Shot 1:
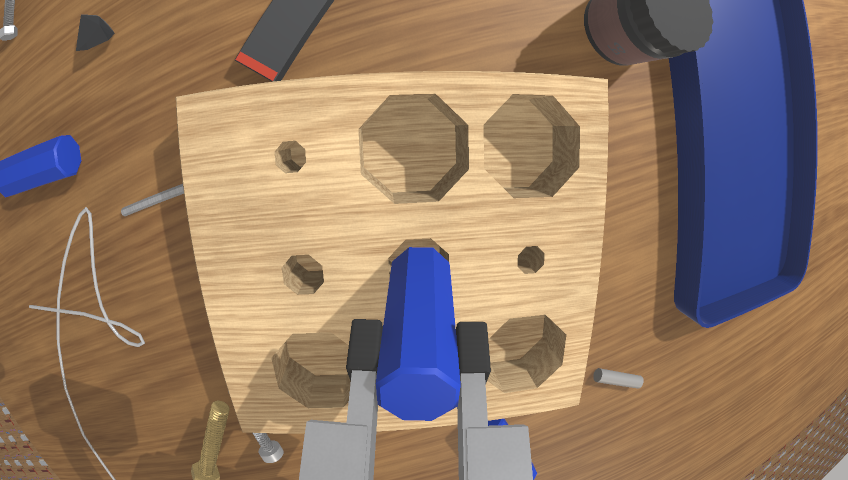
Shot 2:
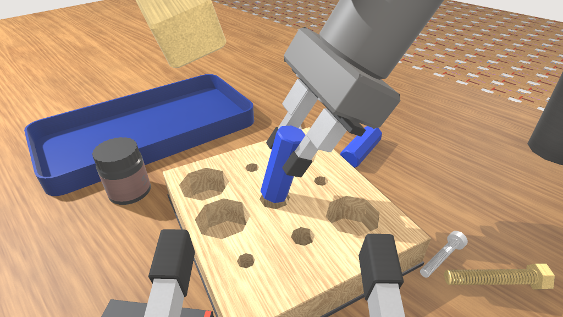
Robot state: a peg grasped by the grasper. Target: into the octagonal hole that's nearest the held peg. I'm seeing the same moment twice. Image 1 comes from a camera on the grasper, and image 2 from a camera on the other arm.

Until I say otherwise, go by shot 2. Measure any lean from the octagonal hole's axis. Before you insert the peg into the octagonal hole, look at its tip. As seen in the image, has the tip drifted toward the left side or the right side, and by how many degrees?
The left side, 14 degrees
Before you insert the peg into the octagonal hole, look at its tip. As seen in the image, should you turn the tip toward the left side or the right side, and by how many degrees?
The right side, 14 degrees
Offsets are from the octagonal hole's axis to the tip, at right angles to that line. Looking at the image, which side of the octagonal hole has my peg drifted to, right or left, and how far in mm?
Left, 0.8 mm
